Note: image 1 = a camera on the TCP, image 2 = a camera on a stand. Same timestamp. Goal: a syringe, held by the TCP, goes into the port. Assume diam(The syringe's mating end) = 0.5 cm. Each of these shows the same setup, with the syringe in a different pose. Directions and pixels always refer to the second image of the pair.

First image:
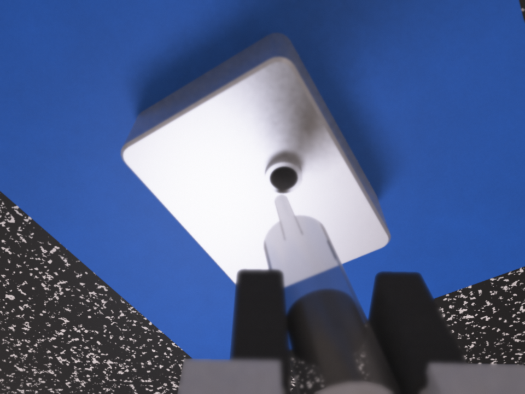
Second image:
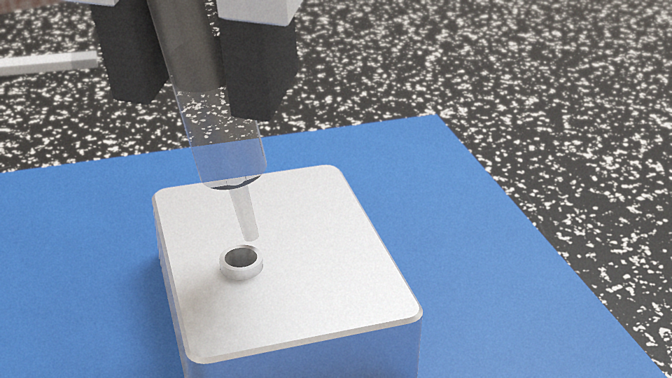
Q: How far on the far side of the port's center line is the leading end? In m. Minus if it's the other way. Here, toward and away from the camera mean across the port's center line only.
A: 0.006
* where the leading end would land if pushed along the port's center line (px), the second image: (251, 243)
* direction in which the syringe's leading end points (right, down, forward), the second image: [0.15, 0.80, 0.58]

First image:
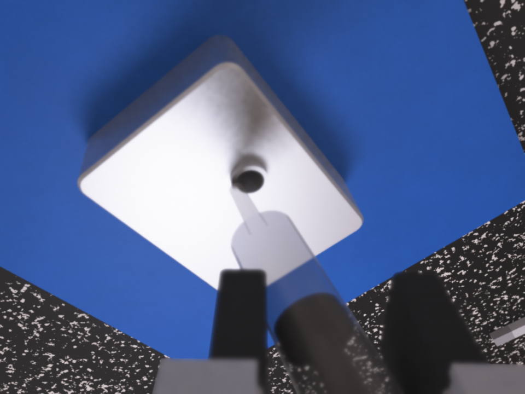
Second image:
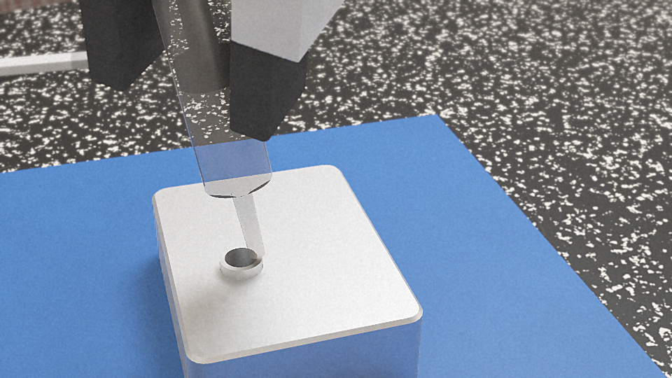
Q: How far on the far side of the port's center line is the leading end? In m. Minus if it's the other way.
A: -0.001
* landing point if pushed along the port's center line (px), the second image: (257, 259)
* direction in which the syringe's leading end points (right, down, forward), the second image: [0.17, 0.87, 0.46]
